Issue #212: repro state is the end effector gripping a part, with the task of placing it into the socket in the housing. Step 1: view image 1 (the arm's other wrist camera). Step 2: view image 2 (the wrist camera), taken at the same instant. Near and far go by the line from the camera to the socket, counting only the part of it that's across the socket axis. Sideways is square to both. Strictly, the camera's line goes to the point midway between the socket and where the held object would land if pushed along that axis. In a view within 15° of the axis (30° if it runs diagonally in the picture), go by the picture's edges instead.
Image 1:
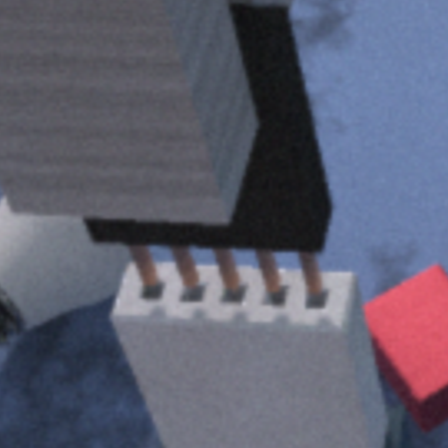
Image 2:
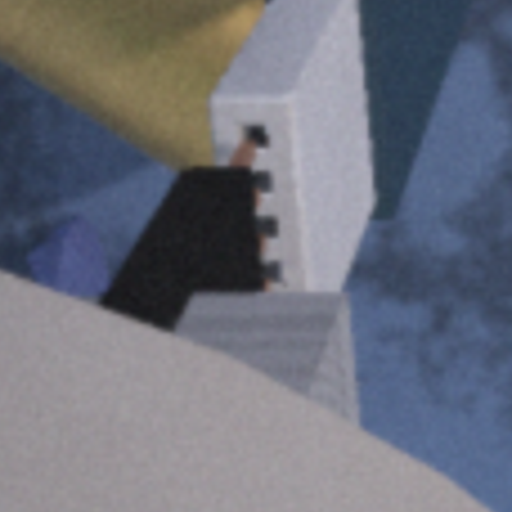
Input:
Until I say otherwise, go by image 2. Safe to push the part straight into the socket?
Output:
Yes. It's lined up and straight, so slide it straight in.
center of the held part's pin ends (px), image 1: (232, 284)
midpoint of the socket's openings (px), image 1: (234, 294)
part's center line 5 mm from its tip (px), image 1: (221, 248)
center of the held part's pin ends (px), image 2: (258, 240)
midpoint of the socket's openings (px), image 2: (263, 229)
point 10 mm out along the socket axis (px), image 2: (229, 297)
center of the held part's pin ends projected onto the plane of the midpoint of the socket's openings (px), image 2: (263, 231)
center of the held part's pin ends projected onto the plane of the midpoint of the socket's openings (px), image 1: (235, 294)
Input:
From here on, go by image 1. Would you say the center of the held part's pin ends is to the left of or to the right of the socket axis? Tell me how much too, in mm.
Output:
0 mm
